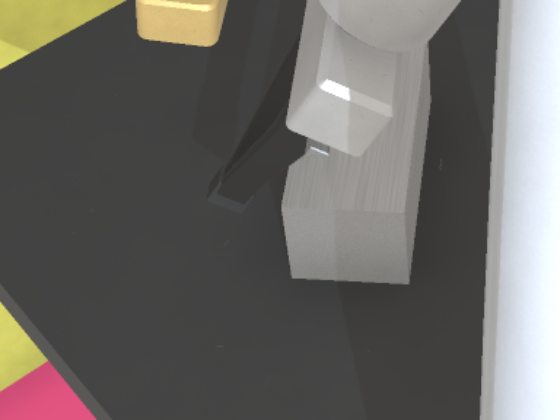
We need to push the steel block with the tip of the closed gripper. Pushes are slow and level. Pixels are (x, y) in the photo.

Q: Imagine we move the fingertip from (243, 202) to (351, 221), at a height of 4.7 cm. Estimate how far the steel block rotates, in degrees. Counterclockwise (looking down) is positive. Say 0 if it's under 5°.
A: 30
